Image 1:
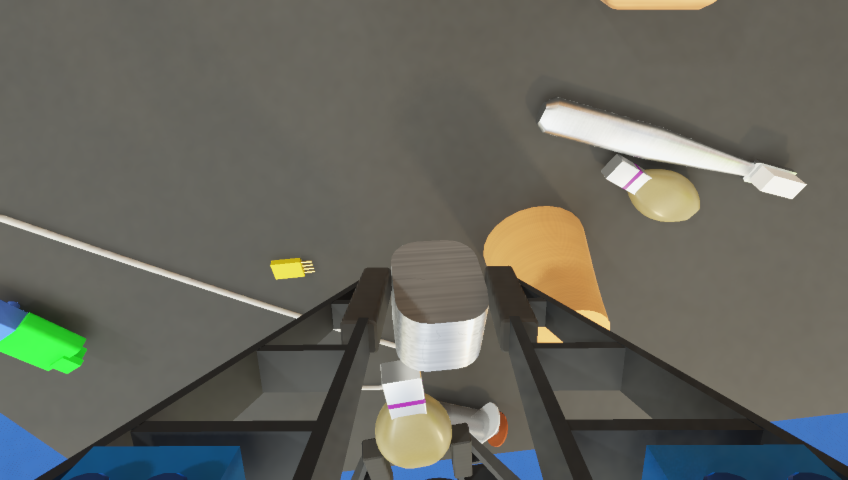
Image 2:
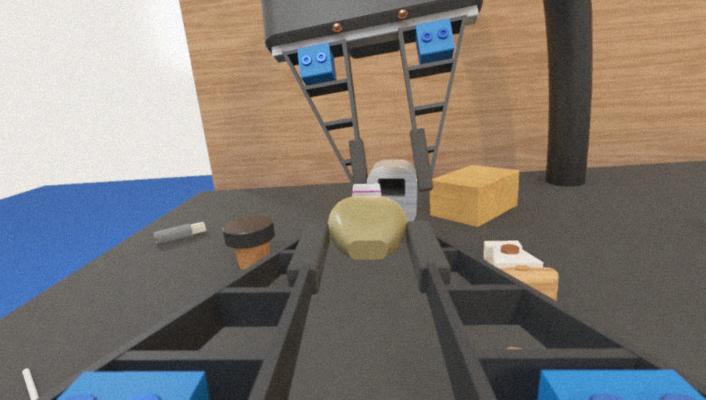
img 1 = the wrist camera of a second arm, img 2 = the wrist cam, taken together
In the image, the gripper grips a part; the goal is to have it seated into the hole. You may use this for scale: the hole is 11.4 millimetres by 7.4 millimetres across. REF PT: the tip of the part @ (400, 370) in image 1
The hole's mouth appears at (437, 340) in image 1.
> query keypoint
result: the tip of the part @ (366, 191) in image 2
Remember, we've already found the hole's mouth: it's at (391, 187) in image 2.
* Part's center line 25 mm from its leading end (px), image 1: (409, 413)
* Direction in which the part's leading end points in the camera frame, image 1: [-0.09, -0.74, -0.67]
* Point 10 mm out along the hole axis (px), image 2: (390, 193)
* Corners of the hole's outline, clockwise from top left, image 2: (378, 179), (404, 179), (404, 195), (379, 195)
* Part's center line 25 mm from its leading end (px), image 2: (367, 210)
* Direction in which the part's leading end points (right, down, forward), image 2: [0.03, -0.29, 0.96]
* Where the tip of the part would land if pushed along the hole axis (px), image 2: (369, 185)
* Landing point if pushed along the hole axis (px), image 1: (400, 346)
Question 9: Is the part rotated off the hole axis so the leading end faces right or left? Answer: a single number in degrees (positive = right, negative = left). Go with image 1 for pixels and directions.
-7
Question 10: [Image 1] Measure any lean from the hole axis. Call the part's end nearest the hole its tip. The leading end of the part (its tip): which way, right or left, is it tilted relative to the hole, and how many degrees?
Left, 7°
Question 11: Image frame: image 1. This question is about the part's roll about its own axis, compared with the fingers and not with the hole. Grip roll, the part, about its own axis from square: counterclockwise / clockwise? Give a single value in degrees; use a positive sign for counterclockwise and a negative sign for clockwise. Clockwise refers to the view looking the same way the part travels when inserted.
0
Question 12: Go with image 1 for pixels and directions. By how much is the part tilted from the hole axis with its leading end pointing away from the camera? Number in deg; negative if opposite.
-1
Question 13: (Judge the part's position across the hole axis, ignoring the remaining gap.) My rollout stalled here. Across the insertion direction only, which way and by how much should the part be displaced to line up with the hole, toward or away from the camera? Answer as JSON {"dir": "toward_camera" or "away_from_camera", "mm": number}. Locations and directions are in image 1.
{"dir": "away_from_camera", "mm": 2}
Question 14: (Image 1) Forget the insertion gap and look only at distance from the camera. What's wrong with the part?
Too close to the camera.
